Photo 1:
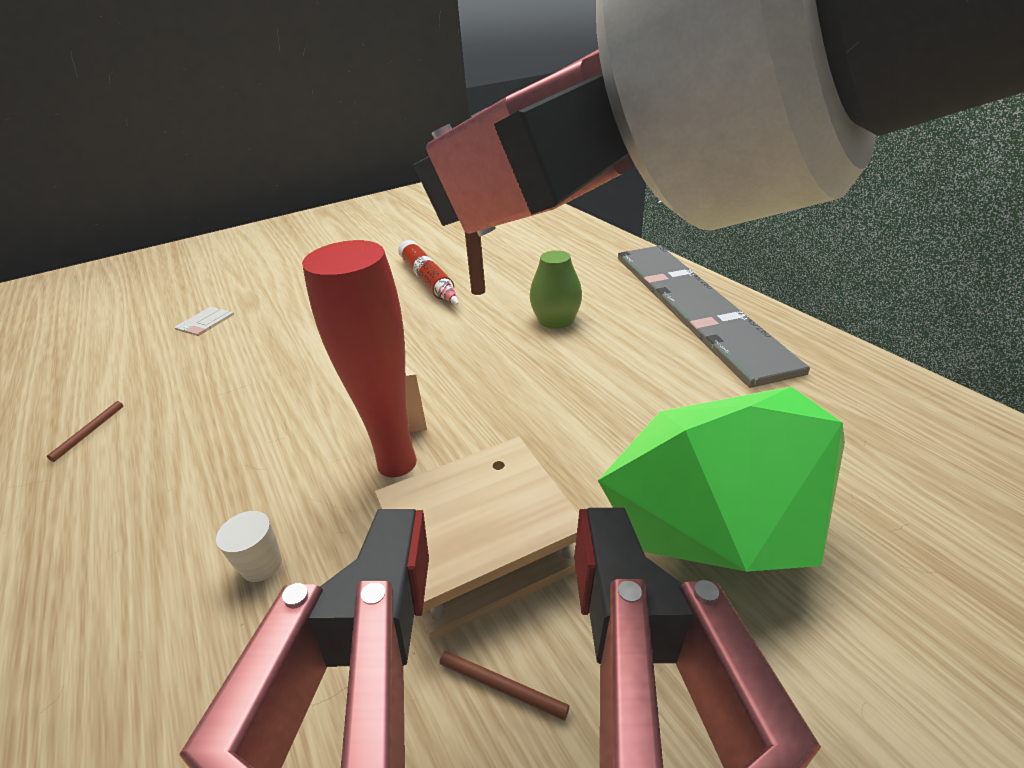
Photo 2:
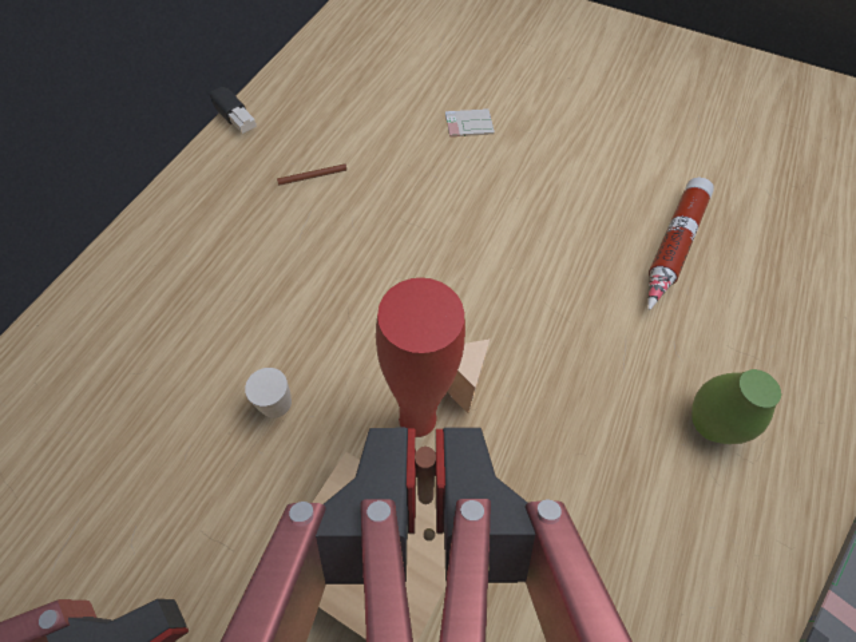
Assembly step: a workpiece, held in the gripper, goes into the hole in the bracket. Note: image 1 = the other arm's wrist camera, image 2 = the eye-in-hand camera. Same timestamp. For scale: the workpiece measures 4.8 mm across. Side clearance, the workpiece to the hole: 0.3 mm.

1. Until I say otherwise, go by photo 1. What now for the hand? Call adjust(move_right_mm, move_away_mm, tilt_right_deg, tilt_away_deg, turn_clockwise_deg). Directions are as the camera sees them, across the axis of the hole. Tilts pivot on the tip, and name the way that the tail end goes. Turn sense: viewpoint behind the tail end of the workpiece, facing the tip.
adjust(0.7, 3.9, 0, 2, 0)
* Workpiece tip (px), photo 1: (478, 291)
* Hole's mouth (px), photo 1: (498, 465)
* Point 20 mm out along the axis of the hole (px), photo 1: (494, 430)
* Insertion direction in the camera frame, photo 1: [0.06, 0.79, 0.61]
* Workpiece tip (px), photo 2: (425, 496)
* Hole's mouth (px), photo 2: (429, 534)
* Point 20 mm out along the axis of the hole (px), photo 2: (430, 526)
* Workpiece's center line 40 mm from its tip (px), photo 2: (425, 463)
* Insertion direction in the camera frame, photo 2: [-0.03, 0.50, 0.86]
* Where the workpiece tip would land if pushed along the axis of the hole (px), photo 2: (421, 539)
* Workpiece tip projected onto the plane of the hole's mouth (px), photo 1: (497, 472)
